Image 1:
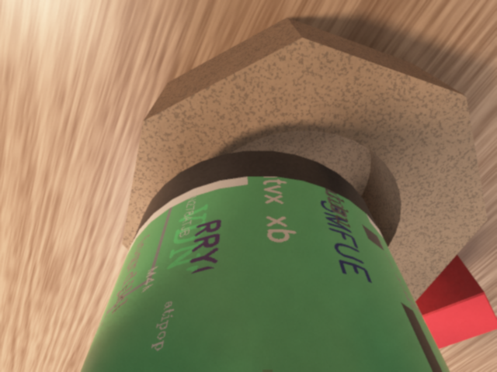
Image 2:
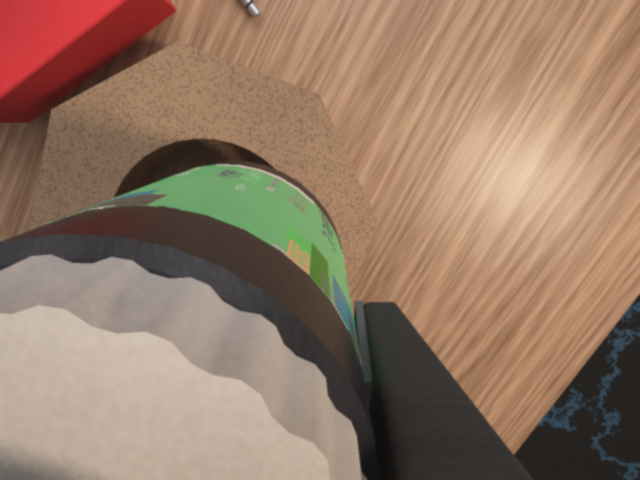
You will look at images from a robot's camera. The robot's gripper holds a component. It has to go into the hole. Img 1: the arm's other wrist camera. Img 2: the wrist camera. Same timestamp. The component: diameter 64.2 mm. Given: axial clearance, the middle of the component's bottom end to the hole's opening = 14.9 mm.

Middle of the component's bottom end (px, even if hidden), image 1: [256, 249]
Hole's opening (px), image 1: [295, 226]
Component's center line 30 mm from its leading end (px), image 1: [260, 348]
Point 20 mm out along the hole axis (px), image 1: [304, 272]
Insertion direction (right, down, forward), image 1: [-0.01, -0.54, 0.84]
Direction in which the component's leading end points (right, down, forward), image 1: [-0.01, -0.54, 0.84]
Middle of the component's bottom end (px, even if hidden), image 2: [239, 264]
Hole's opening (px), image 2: [207, 239]
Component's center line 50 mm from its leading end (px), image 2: [196, 341]
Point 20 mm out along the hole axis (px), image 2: [191, 256]
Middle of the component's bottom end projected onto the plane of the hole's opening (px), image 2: [246, 251]
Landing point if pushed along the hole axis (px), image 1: [255, 216]
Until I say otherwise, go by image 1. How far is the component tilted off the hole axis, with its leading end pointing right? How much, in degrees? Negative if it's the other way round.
0.0
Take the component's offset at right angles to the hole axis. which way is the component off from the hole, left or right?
left
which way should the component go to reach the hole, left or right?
right
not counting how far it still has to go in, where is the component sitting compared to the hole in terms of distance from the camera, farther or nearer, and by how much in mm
nearer, 6 mm
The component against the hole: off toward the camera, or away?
toward the camera
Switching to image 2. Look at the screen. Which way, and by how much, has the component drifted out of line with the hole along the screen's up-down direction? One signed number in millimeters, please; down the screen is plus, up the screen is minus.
+4 mm
